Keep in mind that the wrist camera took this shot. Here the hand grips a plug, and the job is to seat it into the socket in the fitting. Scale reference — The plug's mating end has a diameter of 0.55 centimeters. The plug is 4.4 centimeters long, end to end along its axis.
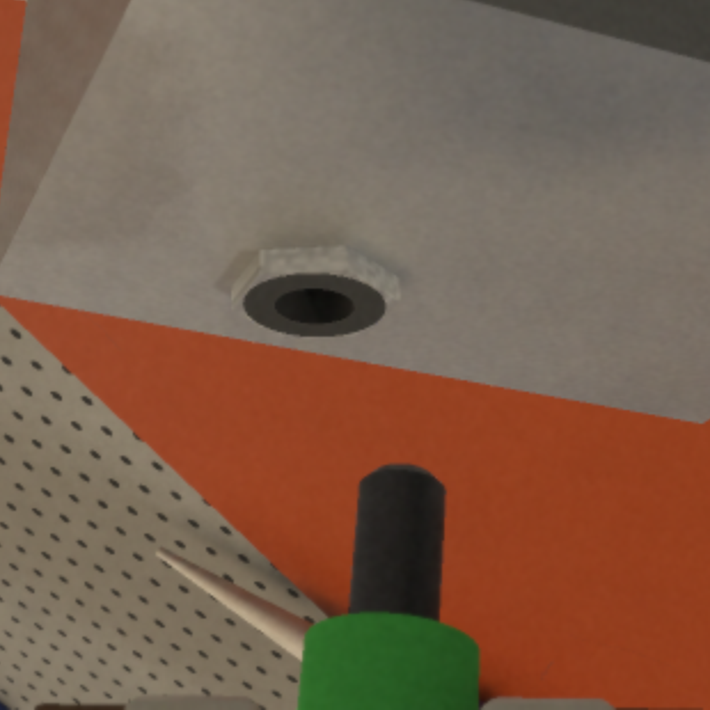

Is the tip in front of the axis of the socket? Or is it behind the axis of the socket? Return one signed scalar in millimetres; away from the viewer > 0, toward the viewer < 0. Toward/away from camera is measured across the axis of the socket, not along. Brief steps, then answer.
Tip at (403, 477), socket at (314, 306)
Gap along the axis ≈ 20.1 mm
Pushed straight in, it lands at (402, 200)
Its miss has a component of 106.0 px toward the viewer
Scale that way ≈ 6.35 px/mm
Offset = 106.0 / 6.35 = 16.7 mm
Answer: -16.7
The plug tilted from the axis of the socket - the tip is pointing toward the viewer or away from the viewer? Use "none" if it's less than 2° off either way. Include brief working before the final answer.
If it were straight, the plug would be seen about 70° from end-on
It's seen about 64° from end-on
Its back end leans 70 - 64 = 6° toward the viewer, so its tip points away from the viewer
Answer: Away
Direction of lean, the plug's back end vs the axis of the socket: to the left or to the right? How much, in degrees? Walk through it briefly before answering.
Tip at (403, 477)
10 mm back along its center line: (392, 630)
If it were straight, that would be at (404, 635)
The difference has a component of 11.5 px to the left
At about 16.72 px/mm, that's 11.5 / 16.72 = 0.7 mm
Its back end leans asin(0.7 / 10) = 4° that way, so its tip points to the right
Answer: 4° left
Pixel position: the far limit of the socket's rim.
(315, 323)
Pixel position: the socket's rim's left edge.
(274, 305)
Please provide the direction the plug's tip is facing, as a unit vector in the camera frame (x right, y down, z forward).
[0.09, -0.80, 0.59]
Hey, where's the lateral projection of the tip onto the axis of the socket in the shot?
(308, 558)
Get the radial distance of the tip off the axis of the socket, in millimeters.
17.9
